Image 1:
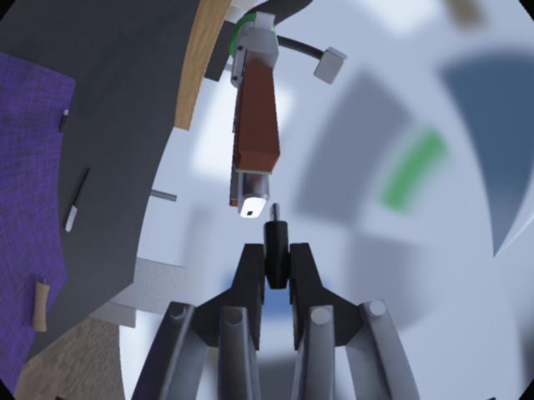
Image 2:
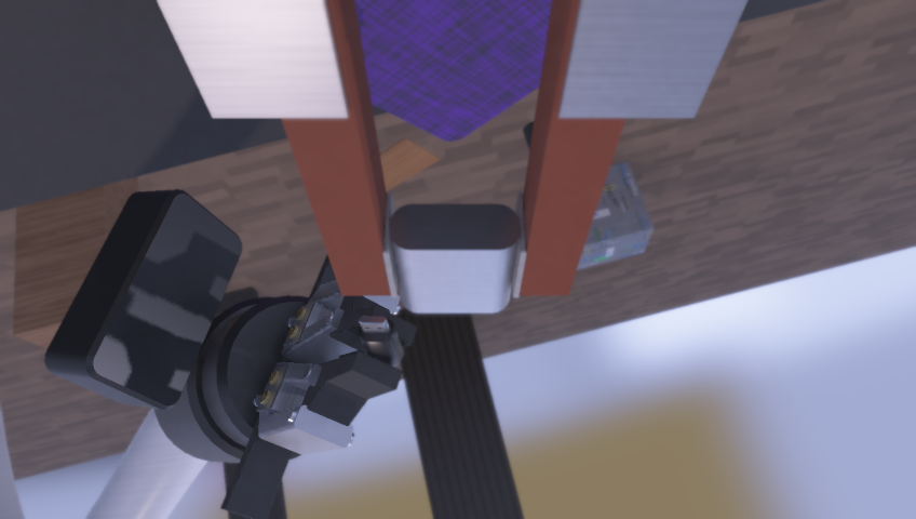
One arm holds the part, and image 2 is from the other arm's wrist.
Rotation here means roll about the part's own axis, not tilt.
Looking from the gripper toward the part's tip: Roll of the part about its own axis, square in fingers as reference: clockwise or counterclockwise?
Clockwise

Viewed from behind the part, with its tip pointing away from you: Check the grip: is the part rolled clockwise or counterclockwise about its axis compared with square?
Clockwise
